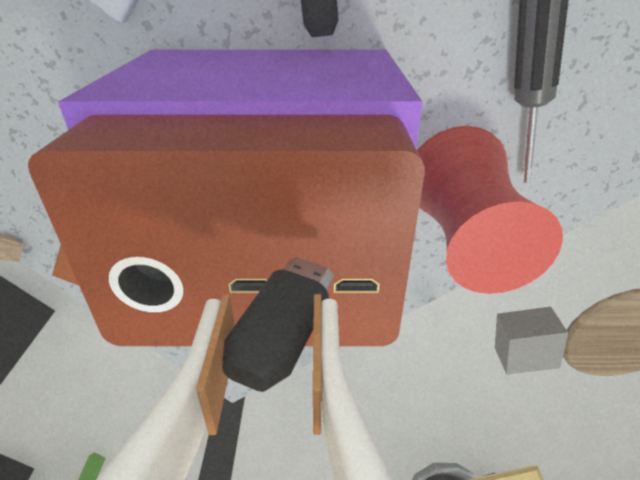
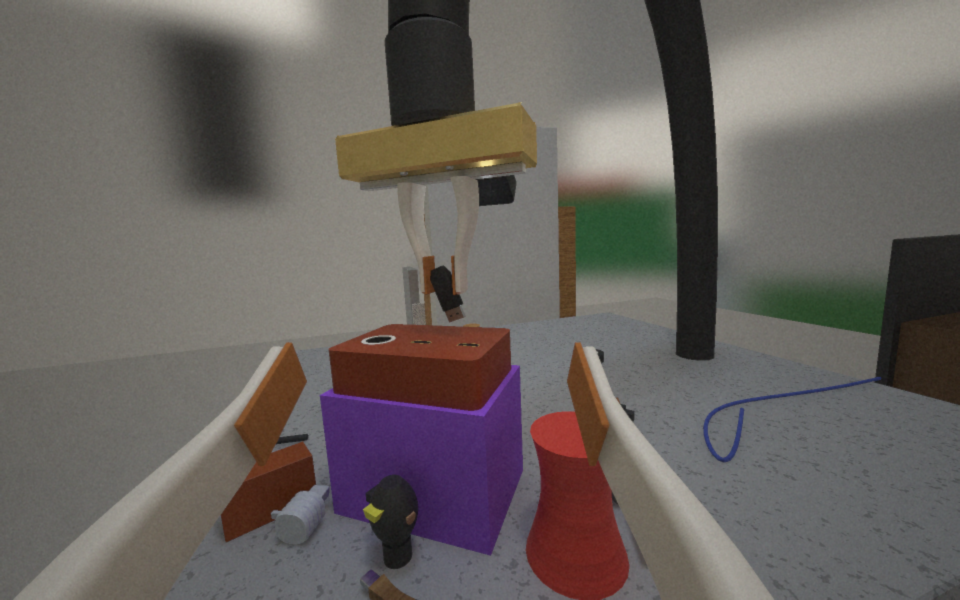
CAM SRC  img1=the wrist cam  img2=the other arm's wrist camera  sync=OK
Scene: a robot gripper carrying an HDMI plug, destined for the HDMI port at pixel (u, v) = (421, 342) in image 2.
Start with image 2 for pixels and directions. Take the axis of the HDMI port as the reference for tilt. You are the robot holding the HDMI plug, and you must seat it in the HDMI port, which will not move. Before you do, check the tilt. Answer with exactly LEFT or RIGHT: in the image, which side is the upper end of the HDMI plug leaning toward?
LEFT
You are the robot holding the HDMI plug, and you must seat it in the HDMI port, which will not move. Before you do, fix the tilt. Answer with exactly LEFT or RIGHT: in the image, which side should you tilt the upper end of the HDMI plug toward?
RIGHT
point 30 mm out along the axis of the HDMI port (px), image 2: (418, 300)
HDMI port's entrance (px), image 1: (251, 285)
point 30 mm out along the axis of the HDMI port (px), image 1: (237, 354)
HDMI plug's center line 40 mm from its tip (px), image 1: (246, 375)
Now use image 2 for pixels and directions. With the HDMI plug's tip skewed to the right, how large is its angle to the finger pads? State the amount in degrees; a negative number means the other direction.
20
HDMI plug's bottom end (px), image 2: (458, 319)
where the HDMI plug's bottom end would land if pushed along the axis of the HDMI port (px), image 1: (312, 241)
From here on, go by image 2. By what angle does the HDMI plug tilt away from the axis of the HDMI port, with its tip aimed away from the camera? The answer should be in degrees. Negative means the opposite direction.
-8
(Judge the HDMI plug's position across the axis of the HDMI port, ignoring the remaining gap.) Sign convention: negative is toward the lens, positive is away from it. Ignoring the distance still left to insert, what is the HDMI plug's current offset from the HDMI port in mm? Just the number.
7.0
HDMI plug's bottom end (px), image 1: (311, 267)
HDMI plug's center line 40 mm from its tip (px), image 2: (437, 269)
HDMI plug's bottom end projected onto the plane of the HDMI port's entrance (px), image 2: (459, 336)
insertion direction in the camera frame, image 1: [0.00, -0.57, 0.82]
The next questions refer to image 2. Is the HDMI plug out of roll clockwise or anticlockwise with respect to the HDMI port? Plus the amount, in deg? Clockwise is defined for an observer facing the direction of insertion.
clockwise, 8°
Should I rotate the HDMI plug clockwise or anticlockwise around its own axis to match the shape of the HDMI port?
anticlockwise
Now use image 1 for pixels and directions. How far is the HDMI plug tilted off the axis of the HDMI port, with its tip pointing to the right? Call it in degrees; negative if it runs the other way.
20
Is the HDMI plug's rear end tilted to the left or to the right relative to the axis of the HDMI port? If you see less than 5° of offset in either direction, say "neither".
left
